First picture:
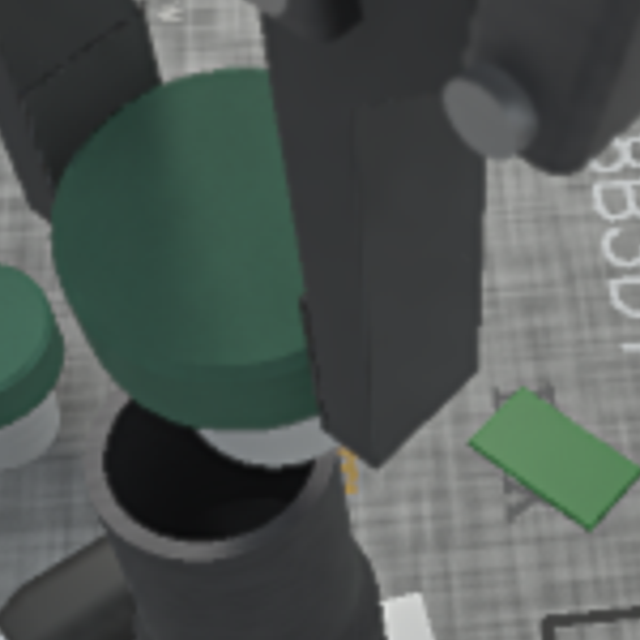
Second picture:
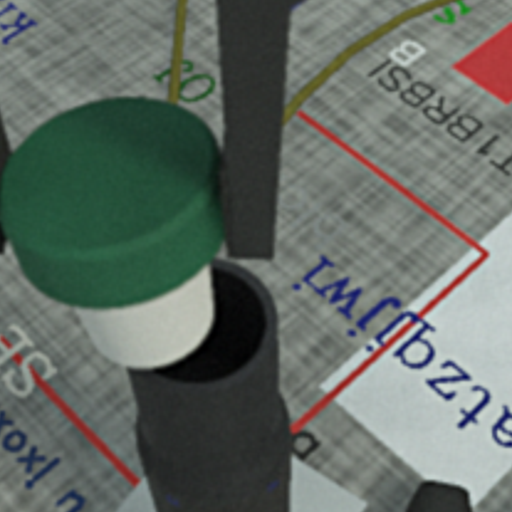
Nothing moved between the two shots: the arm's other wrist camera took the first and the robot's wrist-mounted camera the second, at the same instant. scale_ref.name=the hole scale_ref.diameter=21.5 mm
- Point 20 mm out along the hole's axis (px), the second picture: (187,248)
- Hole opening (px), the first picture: (211,448)
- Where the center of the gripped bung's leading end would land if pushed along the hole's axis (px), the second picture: (158,355)
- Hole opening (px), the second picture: (197,323)
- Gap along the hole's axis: 1.1 cm
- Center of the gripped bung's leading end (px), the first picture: (279,376)
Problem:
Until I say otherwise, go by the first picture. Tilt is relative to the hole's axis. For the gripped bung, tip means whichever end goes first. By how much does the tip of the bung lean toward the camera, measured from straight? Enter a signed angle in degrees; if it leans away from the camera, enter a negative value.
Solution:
-8°
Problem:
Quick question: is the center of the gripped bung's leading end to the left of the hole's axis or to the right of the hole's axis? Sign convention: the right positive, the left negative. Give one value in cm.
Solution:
0.8
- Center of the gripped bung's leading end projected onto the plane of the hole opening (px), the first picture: (293,440)
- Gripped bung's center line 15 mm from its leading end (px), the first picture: (258,301)
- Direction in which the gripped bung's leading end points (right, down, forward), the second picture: [0.07, 0.64, 0.77]
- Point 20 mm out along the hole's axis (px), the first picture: (177,331)
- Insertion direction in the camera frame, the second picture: [-0.02, 0.55, 0.83]
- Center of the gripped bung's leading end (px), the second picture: (150,315)
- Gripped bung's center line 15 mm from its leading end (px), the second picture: (128,246)
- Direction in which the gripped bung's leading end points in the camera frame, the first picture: [-0.03, 0.43, 0.90]
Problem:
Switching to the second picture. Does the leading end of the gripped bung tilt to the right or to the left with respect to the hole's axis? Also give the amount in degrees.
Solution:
4° right
